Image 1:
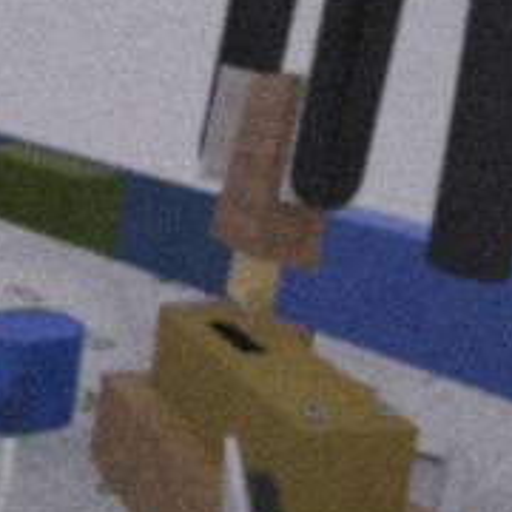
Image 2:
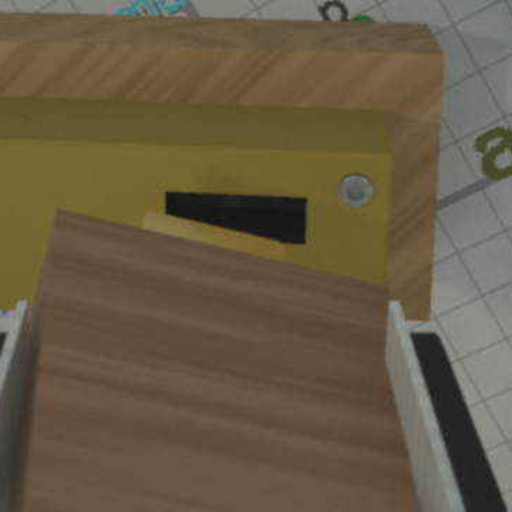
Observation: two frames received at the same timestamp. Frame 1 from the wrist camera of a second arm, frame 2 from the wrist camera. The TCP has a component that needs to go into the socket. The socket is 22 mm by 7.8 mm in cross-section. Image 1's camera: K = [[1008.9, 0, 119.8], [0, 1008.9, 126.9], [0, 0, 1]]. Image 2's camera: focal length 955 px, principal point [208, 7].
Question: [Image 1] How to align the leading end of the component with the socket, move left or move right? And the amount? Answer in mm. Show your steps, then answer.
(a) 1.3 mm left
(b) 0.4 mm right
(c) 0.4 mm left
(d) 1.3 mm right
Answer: Leading end at [247, 302], socket at [236, 337]
Gap along the axis ≈ 10.4 mm
Pushed straight in, it lands at [240, 341]
Its miss has a component of 5.0 px right
Scale that way ≈ 3.96 px/mm
Offset = 5.0 / 3.96 = 1.3 mm
Final answer: a
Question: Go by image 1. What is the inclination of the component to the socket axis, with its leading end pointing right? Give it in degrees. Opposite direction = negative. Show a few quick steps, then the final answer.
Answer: Leading end at [247, 302]
50 mm back along its center line: [289, 109]
If it were straight, that would be at [279, 107]
The difference has a component of 9.8 px right
At about 4.06 px/mm, that's 9.8 / 4.06 = 2.4 mm
Its back end leans asin(2.4 / 50) = 3° that way, so its leading end points left
Final answer: -3
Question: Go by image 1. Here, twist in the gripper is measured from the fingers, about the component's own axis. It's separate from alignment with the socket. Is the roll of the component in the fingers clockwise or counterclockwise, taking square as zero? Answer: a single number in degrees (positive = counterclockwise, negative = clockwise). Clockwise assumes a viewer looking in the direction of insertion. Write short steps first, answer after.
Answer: Across its leading end, its midline runs from [235, 300] to [258, 304]
Square in the fingers, that would run from [237, 300] to [257, 304]
So it's rolled about 15° clockwise
Final answer: -15
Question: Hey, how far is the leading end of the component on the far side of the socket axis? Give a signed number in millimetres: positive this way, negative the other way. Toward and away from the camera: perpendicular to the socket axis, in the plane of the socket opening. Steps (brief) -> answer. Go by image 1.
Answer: Image 1: leading end at [247, 302], socket at [236, 337]
Image 2: leading end at [209, 244], socket at [235, 217]
Let g be the gap along the axis, d the offset away from image 1's camera, and s the offset to the right in image 1
s ≈ 1.3 mm
In image 1 it looks 9.0 mm out along the axis: 0.95 g + 0.32 d = 9.0
In image 2 it looks -3.0 mm across the axis (right is positive): 0.93 d - 0.37 s = -3.0
Solving: g = 10.4 mm, d = -2.7 mm
Final answer: -2.7
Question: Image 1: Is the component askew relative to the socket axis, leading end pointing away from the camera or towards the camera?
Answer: Towards
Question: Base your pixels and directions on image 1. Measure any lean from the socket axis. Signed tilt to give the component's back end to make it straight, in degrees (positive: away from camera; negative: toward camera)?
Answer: -9°
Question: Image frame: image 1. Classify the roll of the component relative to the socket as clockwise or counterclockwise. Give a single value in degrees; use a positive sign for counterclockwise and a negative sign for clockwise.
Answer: -15
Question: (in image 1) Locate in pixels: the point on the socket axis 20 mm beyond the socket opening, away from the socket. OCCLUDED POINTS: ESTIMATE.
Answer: [248, 262]
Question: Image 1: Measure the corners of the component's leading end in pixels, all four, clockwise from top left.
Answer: [226, 292], [249, 297], [269, 312], [245, 308]
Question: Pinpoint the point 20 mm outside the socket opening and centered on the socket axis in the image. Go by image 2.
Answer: [224, 278]
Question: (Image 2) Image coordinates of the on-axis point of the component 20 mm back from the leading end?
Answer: [209, 331]
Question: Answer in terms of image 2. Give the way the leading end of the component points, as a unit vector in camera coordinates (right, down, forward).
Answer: [0.00, -0.31, 0.95]
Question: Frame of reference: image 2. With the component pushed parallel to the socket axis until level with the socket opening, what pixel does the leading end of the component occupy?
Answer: [216, 215]
